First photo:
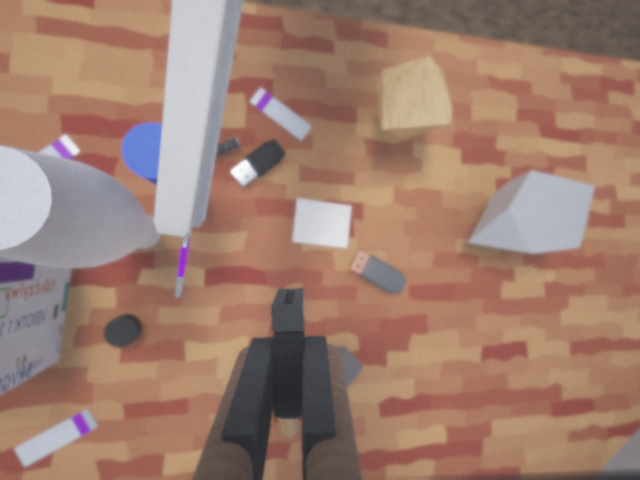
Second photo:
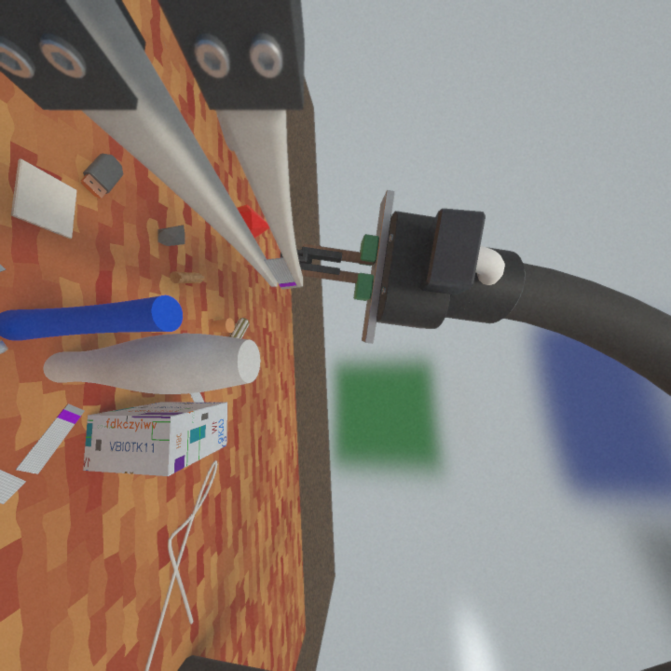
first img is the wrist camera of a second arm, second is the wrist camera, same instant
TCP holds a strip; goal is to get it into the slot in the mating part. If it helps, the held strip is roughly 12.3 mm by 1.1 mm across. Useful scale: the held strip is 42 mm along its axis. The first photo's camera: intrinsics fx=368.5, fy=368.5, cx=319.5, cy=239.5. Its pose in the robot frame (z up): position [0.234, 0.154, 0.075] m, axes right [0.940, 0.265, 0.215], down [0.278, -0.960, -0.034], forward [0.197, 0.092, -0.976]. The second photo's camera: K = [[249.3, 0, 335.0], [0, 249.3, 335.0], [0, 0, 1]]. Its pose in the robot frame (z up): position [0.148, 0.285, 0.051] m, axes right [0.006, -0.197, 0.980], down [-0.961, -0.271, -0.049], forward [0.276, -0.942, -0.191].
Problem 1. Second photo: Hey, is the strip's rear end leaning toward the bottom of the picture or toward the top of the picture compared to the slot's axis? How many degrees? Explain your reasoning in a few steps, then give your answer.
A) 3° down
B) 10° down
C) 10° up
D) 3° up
Tip at (291, 287)
30 mm back along its center line: (281, 268)
If it were straight, that would be at (276, 278)
The difference has a component of 10.0 px toward the top of the picture
At about 1.86 px/mm, that's 10.0 / 1.86 = 5.4 mm
Its rear end leans asin(5.4 / 30) = 10° that way, so its tip points toward the bottom of the picture
So: C
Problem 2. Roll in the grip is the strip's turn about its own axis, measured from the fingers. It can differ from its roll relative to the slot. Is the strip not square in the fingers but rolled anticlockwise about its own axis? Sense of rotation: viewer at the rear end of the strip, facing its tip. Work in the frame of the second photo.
yes
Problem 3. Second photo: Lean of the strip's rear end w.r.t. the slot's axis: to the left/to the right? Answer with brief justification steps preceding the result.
Tip at (291, 287)
30 mm back along its center line: (281, 268)
If it were straight, that would be at (276, 278)
The difference has a component of 4.6 px to the right
At about 1.8 px/mm, that's 4.6 / 1.8 = 2.6 mm
Its rear end leans asin(2.6 / 30) = 5° that way, so its tip points to the left
So: right
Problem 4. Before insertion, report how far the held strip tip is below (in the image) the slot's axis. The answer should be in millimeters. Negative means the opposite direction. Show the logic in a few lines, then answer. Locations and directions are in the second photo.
Tip at (291, 287), slot at (293, 253)
Gap along the axis ≈ 2.9 mm
Pushed straight in, it lands at (292, 288)
Its miss has a component of 34.5 px toward the bottom of the picture
Scale that way ≈ 1.5 px/mm
Offset = 34.5 / 1.5 = 23.0 mm
So: 23.0
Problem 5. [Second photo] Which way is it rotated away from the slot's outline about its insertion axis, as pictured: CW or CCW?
CCW
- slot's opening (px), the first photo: (289, 296)
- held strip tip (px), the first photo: (180, 287)
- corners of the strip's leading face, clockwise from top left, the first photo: (179, 279), (184, 279), (180, 297), (174, 296)
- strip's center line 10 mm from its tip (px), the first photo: (186, 241)
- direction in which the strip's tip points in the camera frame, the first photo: [-0.18, 0.98, 0.13]
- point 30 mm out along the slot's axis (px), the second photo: (279, 237)
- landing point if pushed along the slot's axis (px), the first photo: (180, 301)
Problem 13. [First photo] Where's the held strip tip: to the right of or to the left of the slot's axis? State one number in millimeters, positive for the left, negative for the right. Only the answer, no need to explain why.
22.9
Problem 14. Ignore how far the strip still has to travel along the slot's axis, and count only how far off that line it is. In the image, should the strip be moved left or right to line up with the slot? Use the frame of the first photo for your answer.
Right
